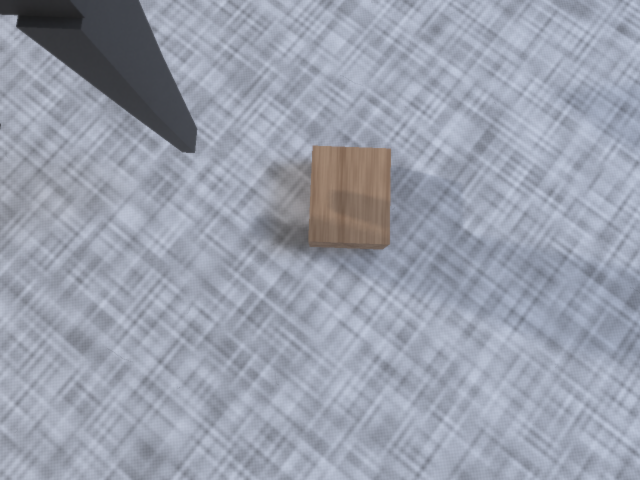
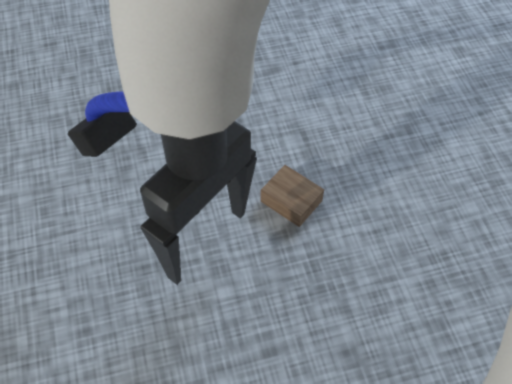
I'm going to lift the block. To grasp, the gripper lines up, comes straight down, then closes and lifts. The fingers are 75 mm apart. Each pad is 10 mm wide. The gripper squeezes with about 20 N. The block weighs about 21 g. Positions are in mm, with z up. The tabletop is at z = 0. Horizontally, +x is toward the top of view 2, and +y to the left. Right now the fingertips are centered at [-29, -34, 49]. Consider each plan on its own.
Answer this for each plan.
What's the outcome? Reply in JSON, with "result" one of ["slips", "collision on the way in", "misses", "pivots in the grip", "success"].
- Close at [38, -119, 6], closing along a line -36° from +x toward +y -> {"result": "success"}
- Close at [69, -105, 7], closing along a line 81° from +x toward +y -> {"result": "slips"}
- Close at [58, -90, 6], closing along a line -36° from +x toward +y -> {"result": "success"}
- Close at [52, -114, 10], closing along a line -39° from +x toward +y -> {"result": "success"}
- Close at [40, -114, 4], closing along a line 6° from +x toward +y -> {"result": "success"}
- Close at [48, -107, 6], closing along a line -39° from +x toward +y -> {"result": "success"}
